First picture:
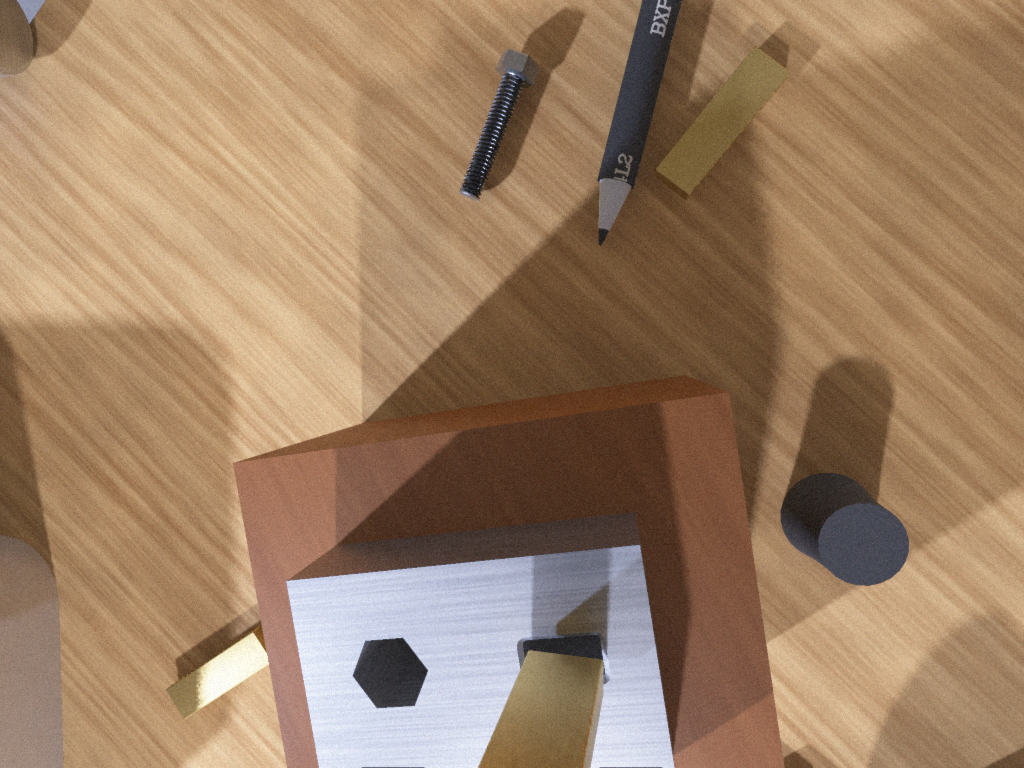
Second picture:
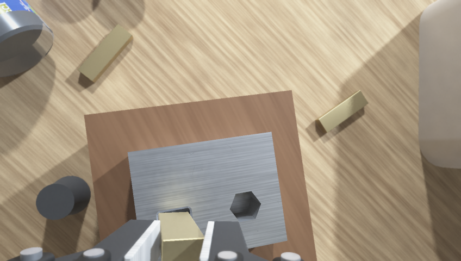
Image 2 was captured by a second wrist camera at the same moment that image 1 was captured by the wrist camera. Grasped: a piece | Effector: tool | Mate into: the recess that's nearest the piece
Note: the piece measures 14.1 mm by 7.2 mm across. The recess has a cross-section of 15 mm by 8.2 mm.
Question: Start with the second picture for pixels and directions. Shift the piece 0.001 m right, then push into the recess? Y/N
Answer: No. Swing the piece's back end 5° left, pivoting on its tip. Roll it 9° counterclockwise, as seen from its back end. Then make that move, and slide it straight in.

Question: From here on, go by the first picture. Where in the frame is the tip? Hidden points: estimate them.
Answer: [565, 672]

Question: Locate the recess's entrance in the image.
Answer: [563, 660]

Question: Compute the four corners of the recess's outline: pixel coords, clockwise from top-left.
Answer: [521, 643], [599, 637], [605, 679], [527, 684]

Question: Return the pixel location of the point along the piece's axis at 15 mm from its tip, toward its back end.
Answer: [549, 724]

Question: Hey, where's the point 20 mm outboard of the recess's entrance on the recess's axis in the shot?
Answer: [552, 726]

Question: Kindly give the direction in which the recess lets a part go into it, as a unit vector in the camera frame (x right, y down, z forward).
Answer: [0.16, -0.06, 0.98]

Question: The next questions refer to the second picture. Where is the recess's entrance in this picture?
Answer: [174, 219]

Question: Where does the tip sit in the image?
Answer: [173, 220]

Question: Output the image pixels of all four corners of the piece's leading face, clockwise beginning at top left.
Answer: [158, 212], [188, 211], [188, 227], [157, 228]

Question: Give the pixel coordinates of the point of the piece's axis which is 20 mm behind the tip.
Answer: [176, 230]

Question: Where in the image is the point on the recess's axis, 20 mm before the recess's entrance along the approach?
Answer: [174, 230]

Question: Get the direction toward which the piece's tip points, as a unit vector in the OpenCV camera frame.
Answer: [-0.24, 0.07, 0.97]

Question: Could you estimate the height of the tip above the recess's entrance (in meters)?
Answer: 0.003

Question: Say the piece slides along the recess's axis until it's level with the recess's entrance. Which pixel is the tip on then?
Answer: [173, 218]

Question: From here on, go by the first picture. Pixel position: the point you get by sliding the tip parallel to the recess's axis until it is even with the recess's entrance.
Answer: [566, 663]
